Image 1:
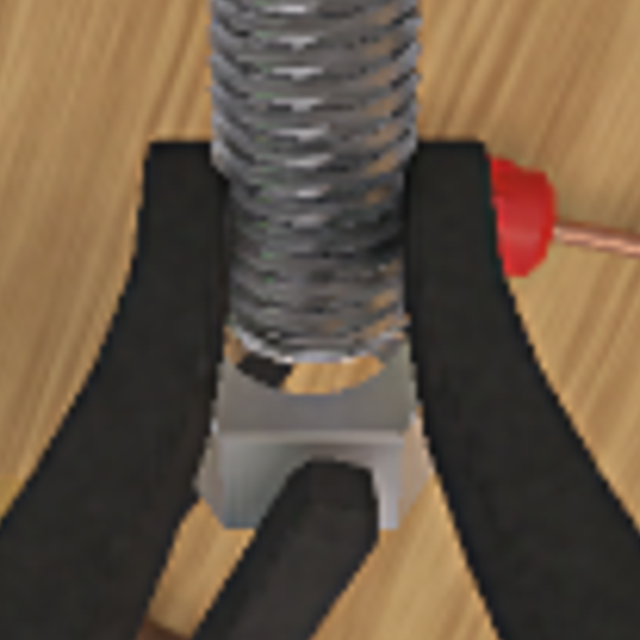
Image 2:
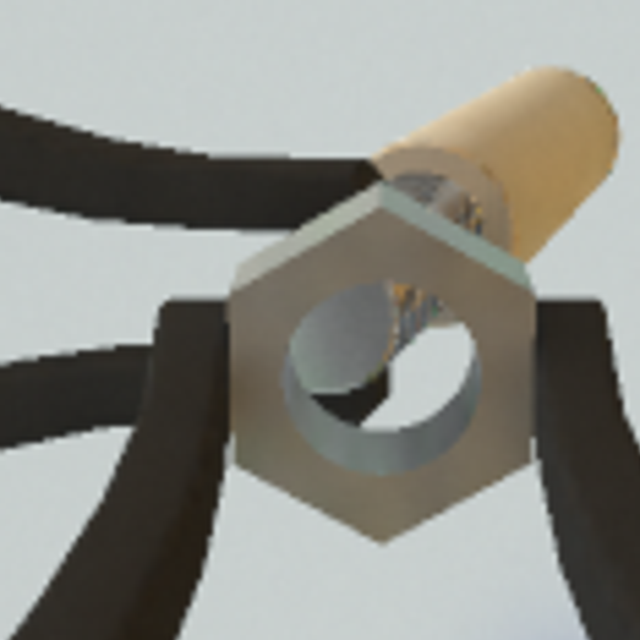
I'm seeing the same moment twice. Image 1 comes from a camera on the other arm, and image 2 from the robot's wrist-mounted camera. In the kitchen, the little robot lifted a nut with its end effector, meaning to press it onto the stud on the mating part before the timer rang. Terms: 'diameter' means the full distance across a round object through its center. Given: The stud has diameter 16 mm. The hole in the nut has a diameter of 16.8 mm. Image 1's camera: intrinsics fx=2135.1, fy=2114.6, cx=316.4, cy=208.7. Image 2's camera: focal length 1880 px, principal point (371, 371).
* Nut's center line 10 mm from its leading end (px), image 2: (381, 369)
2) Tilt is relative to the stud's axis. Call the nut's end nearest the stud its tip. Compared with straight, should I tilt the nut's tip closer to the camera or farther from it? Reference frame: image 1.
Farther from the camera.
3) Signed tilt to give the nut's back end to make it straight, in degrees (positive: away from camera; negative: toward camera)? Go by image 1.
-14°
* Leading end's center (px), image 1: (309, 315)
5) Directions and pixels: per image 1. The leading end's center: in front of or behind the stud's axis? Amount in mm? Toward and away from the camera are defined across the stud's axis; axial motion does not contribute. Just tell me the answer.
7.8 mm behind
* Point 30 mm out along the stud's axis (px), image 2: (215, 398)
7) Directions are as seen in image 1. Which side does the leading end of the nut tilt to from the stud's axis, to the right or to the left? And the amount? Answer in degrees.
0°
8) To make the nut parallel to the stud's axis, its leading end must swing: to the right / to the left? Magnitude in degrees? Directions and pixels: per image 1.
0°
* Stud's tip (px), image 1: (315, 308)
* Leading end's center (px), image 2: (381, 341)
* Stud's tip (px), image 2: (319, 317)
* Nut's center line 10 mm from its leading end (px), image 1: (309, 385)
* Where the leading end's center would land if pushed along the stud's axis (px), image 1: (309, 253)
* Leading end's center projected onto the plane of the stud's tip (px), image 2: (398, 326)
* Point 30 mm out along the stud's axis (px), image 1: (315, 579)
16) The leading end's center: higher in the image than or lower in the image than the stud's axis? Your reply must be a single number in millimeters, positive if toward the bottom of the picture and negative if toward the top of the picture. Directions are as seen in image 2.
0.3
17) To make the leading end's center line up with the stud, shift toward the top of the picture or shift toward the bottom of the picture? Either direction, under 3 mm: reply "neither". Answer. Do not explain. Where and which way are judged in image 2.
neither
